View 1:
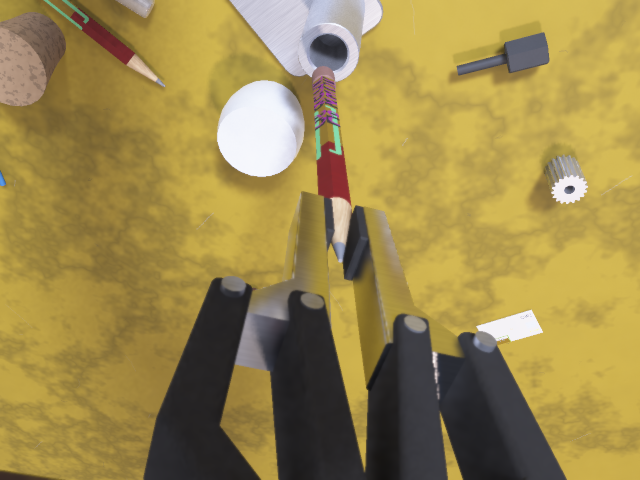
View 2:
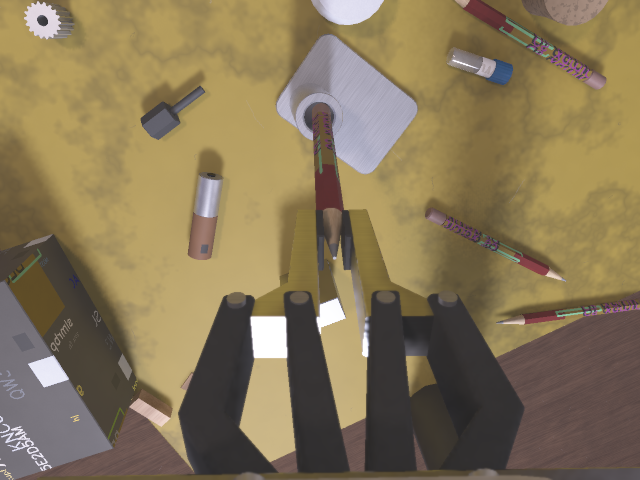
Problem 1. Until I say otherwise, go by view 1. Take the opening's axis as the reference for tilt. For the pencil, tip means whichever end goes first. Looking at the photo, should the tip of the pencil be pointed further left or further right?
It should be pointed further right.
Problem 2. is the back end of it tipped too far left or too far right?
right
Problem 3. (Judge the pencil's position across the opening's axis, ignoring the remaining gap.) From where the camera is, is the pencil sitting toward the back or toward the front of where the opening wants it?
back
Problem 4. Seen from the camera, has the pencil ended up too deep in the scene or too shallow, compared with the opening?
Too deep
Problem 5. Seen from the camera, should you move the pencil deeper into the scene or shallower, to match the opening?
Shallower
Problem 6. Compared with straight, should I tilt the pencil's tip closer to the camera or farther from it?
Closer to the camera.
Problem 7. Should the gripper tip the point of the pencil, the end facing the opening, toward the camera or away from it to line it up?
Toward the camera
